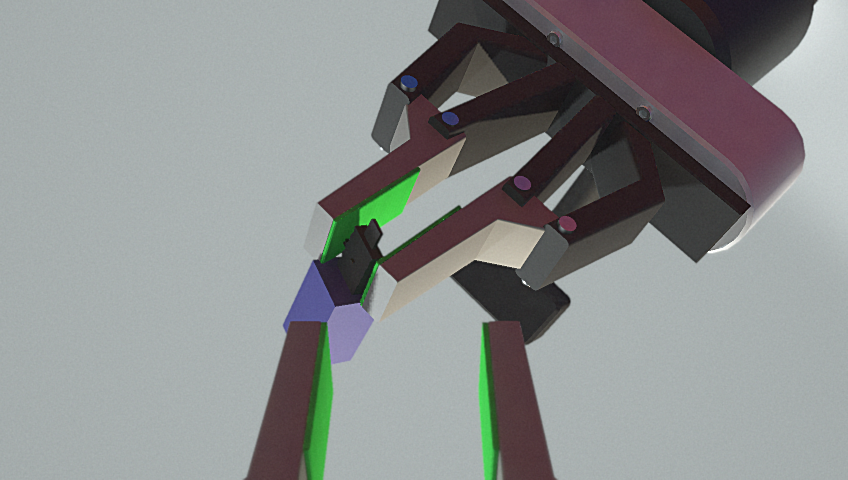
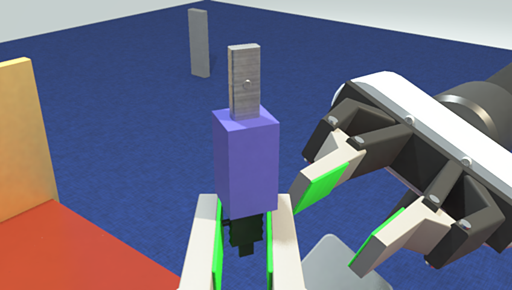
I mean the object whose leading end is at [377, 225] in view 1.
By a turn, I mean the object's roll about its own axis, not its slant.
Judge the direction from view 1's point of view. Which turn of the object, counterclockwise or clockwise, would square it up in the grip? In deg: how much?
Counterclockwise, 21°
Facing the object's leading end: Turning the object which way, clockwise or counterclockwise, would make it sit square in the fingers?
Counterclockwise
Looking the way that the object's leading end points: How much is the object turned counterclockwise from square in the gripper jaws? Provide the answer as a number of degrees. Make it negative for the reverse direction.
+21
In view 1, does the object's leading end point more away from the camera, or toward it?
Toward
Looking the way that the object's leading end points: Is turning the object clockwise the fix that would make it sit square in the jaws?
Yes
